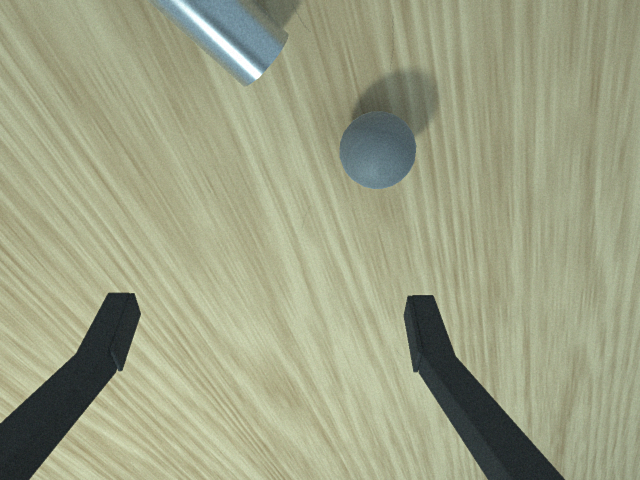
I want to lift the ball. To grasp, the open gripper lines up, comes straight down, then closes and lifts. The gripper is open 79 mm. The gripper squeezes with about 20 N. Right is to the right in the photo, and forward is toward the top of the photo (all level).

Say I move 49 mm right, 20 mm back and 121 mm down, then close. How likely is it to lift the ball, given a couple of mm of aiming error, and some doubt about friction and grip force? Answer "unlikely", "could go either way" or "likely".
likely

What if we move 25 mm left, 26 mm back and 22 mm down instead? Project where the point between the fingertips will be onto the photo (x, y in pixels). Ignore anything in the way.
(212, 307)

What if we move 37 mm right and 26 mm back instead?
(388, 354)

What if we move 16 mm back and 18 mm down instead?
(278, 296)

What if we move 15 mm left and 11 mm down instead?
(227, 278)
